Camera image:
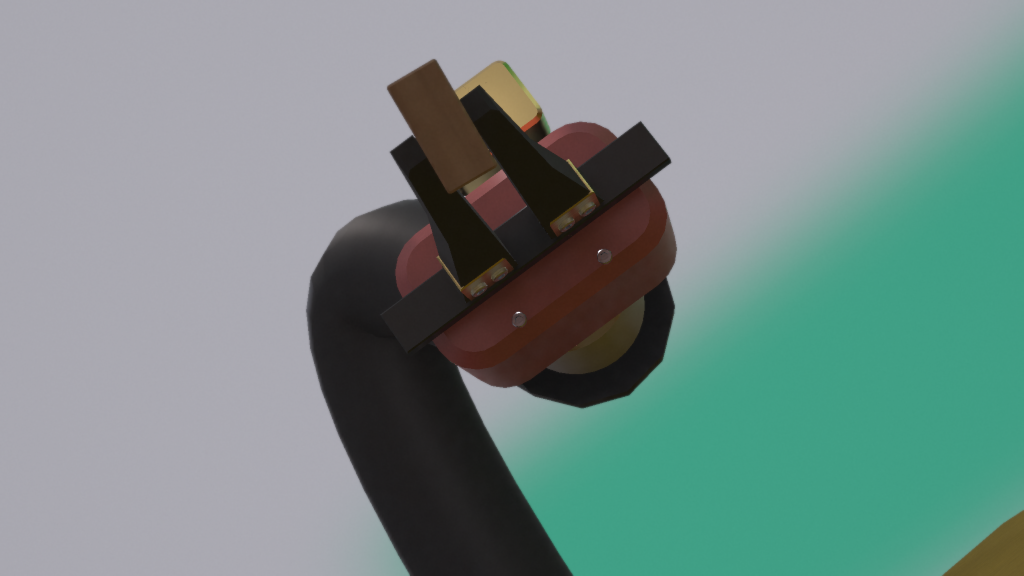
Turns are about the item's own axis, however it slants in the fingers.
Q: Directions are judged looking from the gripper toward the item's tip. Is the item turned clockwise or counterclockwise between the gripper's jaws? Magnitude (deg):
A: counterclockwise, 6°
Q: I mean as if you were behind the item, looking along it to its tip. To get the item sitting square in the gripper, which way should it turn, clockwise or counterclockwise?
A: clockwise
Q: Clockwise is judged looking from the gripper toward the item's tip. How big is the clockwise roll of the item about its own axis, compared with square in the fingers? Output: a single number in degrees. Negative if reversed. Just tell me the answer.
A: -6
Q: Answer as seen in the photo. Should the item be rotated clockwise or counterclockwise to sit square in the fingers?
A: counterclockwise
